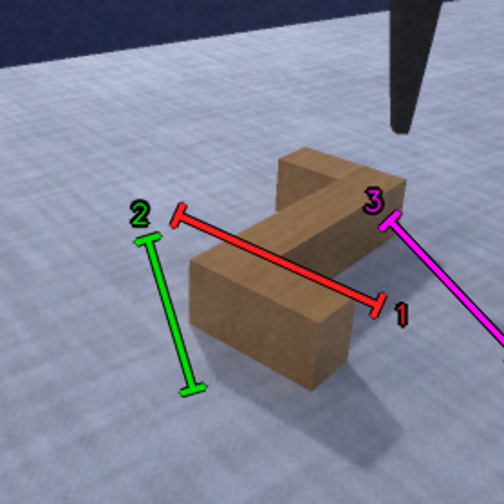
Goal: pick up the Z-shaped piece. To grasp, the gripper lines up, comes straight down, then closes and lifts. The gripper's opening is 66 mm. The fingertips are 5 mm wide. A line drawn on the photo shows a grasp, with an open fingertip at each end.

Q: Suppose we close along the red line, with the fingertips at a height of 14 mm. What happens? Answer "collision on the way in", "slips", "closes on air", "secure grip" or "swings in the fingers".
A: secure grip
